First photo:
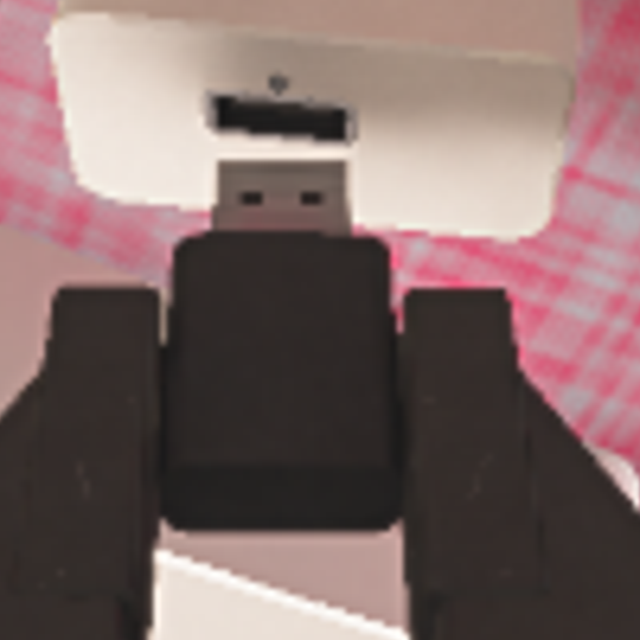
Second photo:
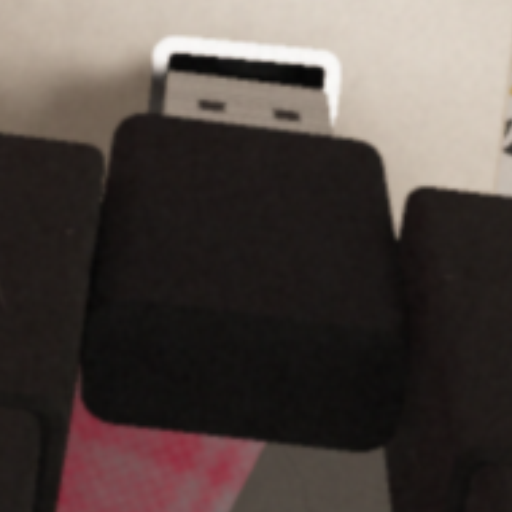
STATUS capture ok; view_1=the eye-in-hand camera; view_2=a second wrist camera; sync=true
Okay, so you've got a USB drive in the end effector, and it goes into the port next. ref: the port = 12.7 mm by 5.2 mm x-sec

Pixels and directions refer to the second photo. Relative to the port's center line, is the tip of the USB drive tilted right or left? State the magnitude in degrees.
9° right
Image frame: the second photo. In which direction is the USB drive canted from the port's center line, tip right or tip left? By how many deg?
9° right
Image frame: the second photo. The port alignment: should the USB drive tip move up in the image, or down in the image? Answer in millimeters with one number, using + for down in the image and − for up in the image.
0
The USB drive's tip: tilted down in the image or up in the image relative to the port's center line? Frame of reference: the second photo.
Up
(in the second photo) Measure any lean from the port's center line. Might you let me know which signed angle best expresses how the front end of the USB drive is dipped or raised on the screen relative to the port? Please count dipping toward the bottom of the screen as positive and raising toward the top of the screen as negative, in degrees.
-14°
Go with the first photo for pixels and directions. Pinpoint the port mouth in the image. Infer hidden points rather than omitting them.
(280, 118)
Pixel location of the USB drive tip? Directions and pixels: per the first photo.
(281, 178)
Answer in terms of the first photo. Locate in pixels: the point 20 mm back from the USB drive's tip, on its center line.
(281, 331)
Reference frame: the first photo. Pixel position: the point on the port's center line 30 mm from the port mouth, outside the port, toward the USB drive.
(230, 398)
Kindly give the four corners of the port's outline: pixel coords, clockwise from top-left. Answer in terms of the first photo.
(212, 94), (347, 107), (346, 142), (214, 129)
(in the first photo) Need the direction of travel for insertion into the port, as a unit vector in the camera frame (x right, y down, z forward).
[0.15, -0.78, 0.61]
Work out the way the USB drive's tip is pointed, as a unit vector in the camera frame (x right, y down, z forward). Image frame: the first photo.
[0.01, -0.60, 0.80]
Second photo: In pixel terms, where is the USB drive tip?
(244, 108)
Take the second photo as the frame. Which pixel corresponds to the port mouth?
(244, 90)
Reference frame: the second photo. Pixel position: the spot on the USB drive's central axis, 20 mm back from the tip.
(244, 230)
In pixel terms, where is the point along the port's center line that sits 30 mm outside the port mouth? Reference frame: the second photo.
(325, 159)
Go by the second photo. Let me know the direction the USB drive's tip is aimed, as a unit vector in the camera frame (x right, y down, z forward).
[-0.01, -0.36, 0.93]
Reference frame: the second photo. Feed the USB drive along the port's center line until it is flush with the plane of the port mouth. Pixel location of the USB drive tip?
(229, 94)
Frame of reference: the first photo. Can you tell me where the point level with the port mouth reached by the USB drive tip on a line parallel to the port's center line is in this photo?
(292, 117)
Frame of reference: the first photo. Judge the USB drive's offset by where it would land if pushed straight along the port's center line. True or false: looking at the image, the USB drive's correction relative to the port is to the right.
False
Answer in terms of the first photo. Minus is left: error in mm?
1 mm
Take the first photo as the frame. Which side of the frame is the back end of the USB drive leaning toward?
Right
